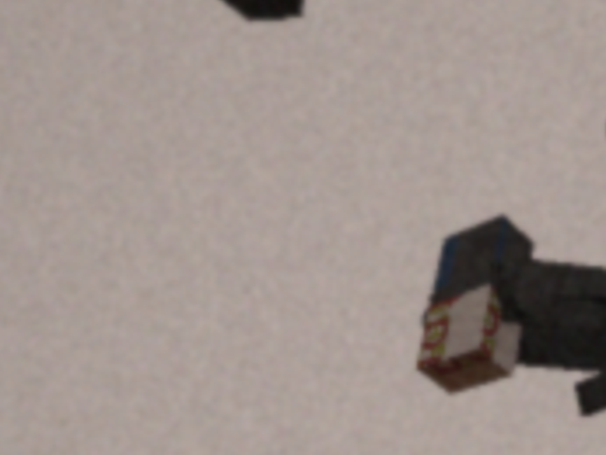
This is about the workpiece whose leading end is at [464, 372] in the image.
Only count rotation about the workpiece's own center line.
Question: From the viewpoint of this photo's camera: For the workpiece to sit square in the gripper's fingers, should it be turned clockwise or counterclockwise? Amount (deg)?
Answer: counterclockwise, 8 degrees
